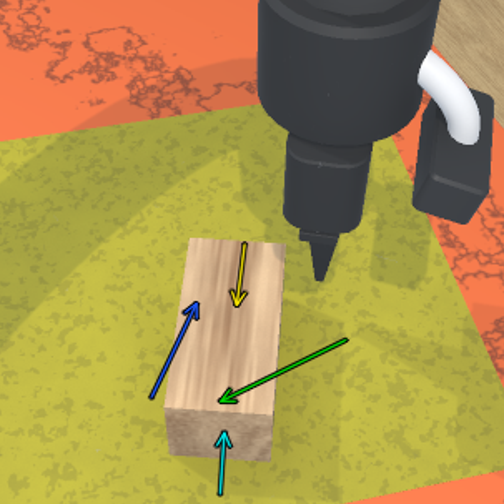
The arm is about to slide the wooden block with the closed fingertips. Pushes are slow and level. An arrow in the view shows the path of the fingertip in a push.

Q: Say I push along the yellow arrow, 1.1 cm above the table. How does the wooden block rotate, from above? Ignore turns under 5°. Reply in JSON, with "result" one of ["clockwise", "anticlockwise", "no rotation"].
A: {"result": "no rotation"}

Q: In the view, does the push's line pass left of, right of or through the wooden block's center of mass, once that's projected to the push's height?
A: Through it

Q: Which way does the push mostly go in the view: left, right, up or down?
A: down

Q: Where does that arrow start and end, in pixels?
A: From [244, 243] to [236, 305]
